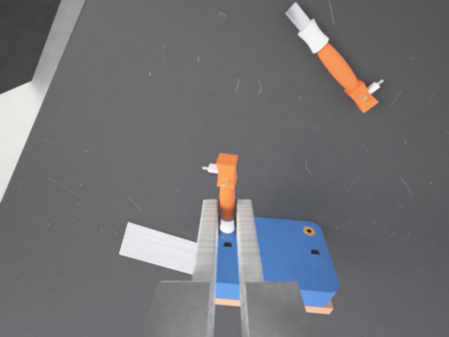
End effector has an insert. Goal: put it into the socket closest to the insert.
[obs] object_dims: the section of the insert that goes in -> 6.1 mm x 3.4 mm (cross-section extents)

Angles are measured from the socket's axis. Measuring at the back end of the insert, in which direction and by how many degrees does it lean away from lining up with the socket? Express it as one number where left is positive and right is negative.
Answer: +3°
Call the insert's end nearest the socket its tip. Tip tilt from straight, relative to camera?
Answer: 7° away from the camera.
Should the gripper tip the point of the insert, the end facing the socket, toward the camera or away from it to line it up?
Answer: Toward the camera
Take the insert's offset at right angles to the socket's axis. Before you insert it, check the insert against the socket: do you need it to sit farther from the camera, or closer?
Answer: Farther
